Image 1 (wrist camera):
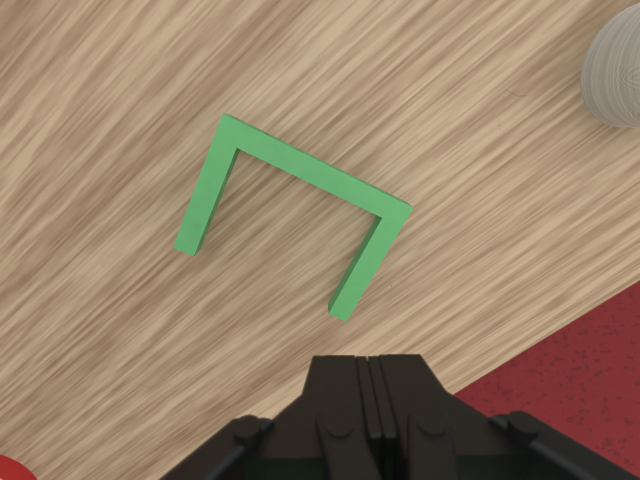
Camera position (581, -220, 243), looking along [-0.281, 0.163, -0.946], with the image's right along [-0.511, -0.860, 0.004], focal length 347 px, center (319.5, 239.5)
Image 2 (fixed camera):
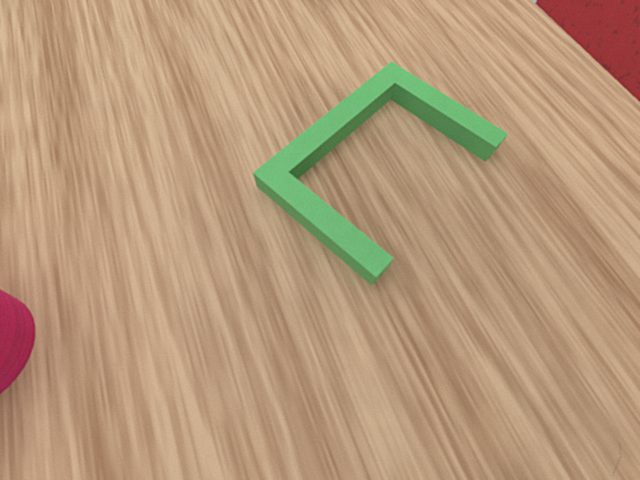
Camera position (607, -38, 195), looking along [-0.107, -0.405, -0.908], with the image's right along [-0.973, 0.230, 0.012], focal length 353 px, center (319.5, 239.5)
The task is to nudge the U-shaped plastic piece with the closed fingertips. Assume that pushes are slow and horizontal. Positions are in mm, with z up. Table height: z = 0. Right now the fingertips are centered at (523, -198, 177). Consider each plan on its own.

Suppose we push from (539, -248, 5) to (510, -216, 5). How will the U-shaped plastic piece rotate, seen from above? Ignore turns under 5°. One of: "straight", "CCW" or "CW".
CW

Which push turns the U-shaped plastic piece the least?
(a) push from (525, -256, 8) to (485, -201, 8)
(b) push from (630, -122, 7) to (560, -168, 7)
(b)

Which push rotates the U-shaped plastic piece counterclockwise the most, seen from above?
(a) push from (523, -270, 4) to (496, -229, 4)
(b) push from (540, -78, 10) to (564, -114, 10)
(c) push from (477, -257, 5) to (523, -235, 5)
(c)

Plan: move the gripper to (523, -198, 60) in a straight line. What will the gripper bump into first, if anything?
Nothing
